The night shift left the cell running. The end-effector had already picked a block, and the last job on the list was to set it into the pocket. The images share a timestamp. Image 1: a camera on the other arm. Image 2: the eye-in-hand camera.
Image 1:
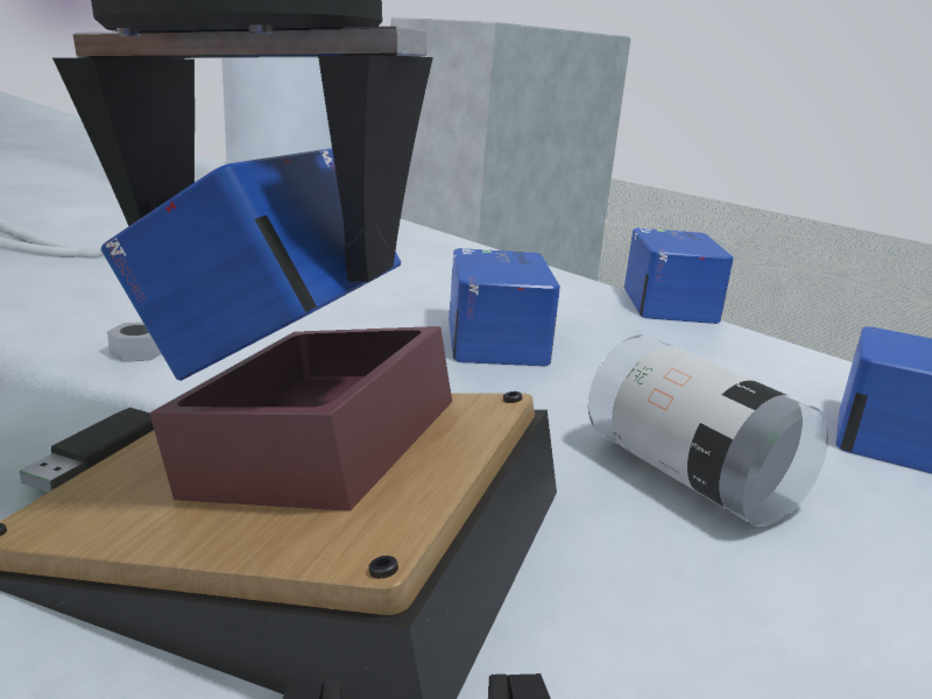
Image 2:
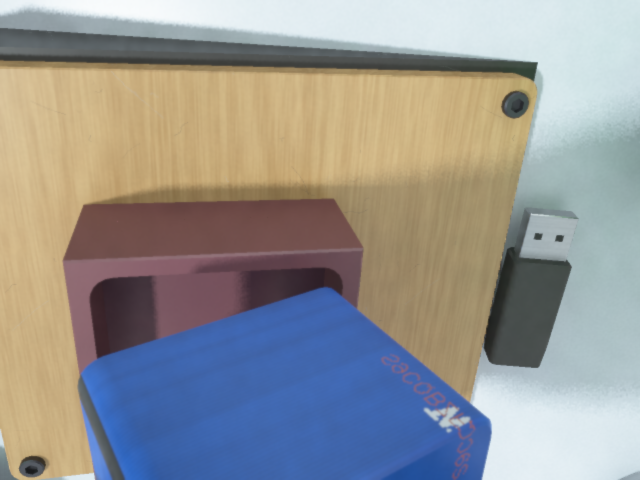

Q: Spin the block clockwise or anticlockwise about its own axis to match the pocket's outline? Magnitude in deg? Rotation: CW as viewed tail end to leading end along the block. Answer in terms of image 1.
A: Clockwise, 2°
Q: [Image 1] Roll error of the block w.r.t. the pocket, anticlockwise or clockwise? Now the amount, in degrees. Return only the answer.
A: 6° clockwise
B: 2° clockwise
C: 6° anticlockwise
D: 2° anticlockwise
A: D
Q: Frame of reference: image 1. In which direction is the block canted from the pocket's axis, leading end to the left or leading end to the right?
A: Right
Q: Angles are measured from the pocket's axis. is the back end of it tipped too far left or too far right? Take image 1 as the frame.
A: left
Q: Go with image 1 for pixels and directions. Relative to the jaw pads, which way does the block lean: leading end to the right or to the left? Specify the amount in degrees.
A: Right, 29°
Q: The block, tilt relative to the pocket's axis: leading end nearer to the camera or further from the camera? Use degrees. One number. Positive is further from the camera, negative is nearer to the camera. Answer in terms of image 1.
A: -12
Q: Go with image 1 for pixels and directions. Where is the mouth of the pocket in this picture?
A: [308, 364]
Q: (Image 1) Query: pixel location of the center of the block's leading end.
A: [299, 318]
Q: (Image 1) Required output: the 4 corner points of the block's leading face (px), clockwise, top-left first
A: [175, 383], [294, 320], [404, 263], [305, 316]
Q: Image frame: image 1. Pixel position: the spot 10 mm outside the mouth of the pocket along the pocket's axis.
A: [301, 329]
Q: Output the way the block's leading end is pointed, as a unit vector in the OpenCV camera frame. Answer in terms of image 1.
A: [0.46, 0.88, 0.14]
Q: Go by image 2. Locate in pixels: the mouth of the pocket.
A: [223, 403]
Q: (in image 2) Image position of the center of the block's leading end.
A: [227, 453]
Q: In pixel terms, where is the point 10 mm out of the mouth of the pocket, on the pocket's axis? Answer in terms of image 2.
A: [227, 440]
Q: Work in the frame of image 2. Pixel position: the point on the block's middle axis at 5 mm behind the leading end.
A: [240, 472]
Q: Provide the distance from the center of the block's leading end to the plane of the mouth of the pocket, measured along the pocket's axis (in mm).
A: 13 mm
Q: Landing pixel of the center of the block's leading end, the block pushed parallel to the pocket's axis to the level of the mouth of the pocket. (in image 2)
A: [223, 403]
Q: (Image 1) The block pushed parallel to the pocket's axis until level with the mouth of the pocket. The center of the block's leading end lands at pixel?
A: [308, 364]
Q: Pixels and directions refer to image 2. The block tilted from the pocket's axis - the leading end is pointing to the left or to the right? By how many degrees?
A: Left, 21°
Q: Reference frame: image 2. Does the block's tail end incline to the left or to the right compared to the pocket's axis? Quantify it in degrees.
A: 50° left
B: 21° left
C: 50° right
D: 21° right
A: D
